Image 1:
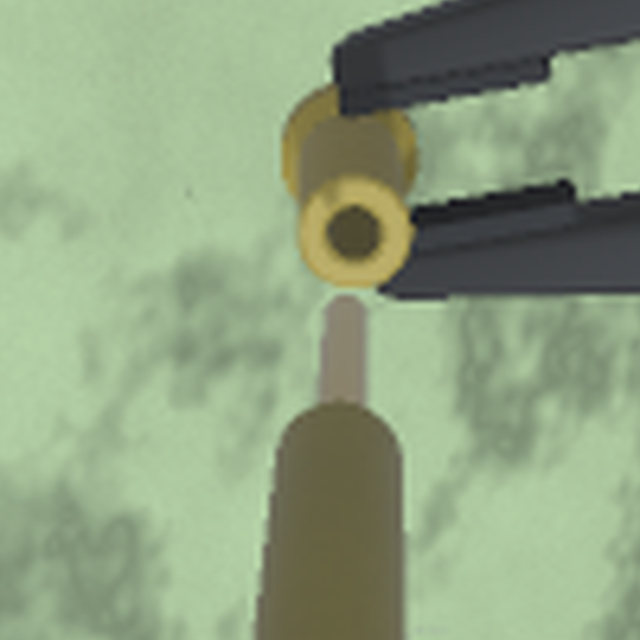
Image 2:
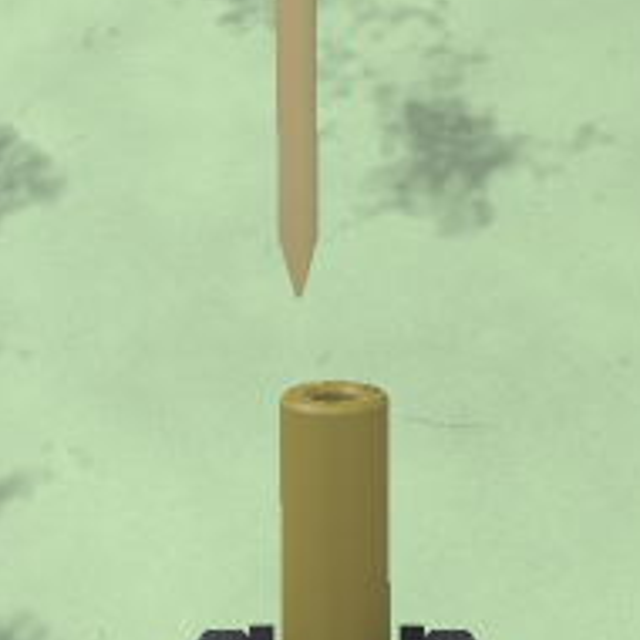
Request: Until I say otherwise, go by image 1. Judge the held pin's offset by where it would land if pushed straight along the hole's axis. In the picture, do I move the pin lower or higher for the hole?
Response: Move it higher in the picture.
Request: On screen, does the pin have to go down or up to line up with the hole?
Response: Up
